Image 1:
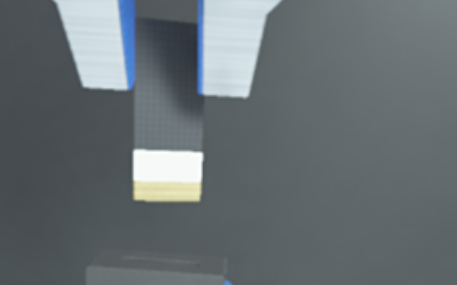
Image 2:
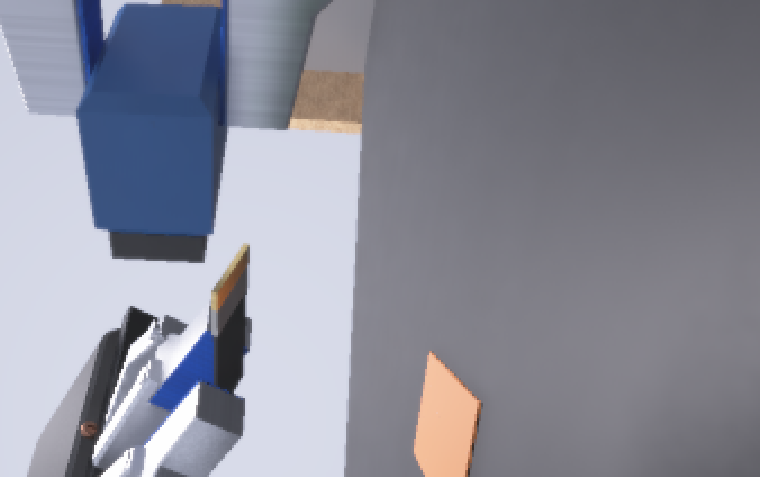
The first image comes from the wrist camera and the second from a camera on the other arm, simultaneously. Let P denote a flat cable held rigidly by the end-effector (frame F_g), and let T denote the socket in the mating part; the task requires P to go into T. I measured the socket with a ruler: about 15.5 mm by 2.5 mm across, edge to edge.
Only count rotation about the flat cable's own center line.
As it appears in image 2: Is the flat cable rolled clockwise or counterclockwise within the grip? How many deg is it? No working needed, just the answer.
clockwise, 19°
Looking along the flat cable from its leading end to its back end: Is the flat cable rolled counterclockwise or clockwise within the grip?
clockwise
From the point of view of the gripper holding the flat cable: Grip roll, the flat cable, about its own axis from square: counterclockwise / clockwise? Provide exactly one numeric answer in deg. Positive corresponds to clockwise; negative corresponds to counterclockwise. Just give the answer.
-19
